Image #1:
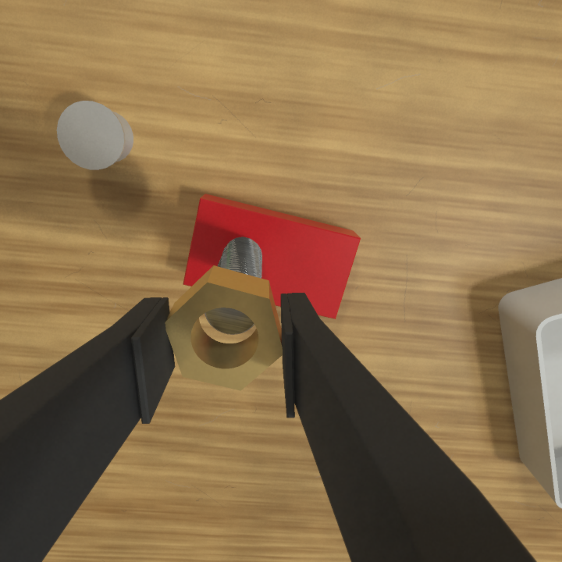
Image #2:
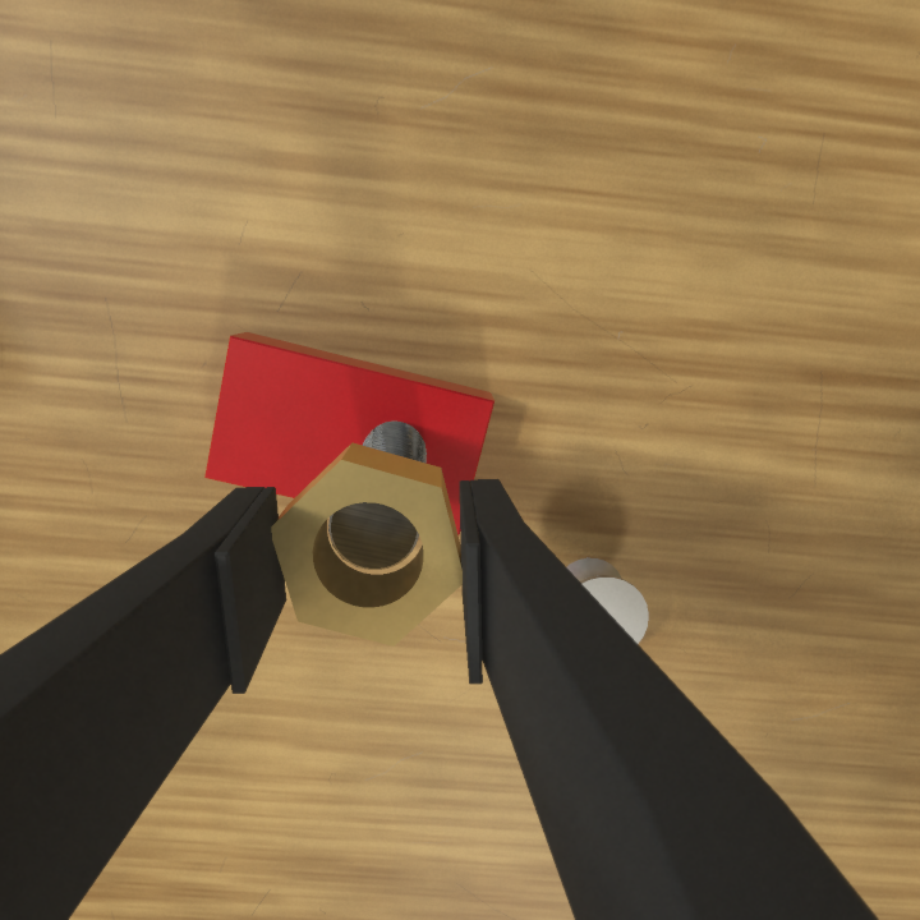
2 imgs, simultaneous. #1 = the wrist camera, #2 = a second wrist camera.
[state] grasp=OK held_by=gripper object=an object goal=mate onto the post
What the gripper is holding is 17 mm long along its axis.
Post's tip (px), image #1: (231, 309)
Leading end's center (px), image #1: (229, 316)
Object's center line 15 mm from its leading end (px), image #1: (225, 336)
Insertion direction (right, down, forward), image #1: [-0.04, -0.30, 0.95]
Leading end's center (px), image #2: (376, 528)
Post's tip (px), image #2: (374, 528)
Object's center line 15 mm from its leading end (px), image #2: (369, 552)
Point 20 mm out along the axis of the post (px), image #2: (364, 563)
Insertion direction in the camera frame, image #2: [-0.03, -0.23, 0.97]
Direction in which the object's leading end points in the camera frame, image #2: [-0.03, -0.21, 0.98]
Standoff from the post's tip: 3.2 mm
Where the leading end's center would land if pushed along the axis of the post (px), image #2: (377, 523)
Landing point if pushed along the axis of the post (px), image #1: (229, 312)
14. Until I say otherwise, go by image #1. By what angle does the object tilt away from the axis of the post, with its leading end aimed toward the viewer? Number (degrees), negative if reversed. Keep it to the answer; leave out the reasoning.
1
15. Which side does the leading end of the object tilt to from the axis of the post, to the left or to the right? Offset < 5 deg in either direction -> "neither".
neither
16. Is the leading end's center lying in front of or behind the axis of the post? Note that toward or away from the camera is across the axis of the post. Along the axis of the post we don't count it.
Behind
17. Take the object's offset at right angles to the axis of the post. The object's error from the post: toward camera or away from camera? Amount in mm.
Away from camera, 1.3 mm.
